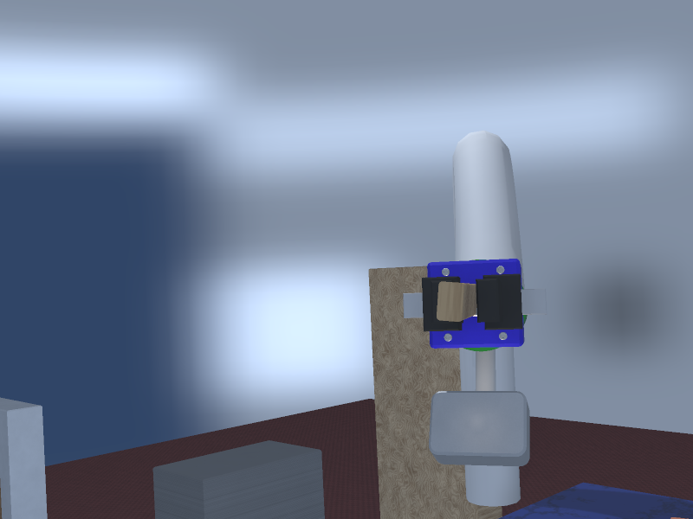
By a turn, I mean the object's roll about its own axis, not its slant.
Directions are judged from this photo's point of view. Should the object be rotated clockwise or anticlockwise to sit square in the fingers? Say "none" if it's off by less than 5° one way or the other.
anticlockwise
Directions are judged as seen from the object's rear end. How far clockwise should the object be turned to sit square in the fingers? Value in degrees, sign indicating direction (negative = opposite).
6.1
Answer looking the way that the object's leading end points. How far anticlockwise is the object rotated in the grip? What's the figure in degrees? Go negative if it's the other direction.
6.1
